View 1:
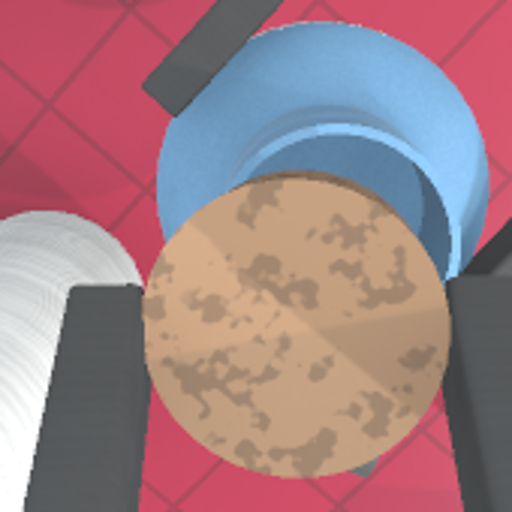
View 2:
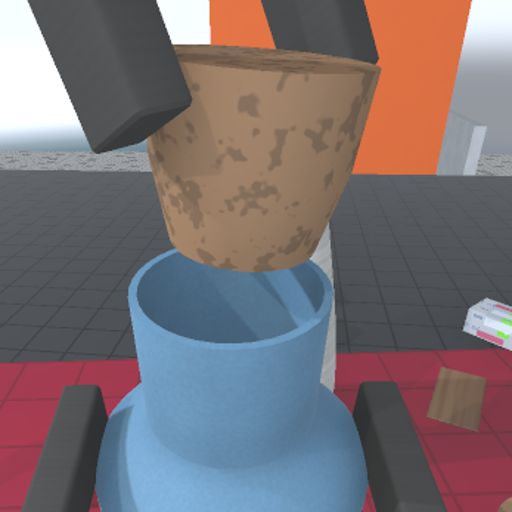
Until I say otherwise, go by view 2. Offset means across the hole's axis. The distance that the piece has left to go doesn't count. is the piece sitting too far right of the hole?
yes
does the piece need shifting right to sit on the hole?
no
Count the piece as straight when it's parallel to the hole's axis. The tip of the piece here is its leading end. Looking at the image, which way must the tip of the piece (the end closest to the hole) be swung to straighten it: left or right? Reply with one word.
right
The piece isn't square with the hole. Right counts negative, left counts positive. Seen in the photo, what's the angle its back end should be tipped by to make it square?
4°
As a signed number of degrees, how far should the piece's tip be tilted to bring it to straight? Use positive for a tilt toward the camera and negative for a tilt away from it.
-3°
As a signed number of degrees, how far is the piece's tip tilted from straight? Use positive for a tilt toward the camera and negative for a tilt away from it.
+3°
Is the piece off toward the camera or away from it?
away
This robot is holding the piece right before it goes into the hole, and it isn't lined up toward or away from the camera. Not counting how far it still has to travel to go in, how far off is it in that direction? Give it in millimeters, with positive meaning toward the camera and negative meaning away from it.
-4 mm
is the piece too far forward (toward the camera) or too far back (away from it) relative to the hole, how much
too far back, 4 mm
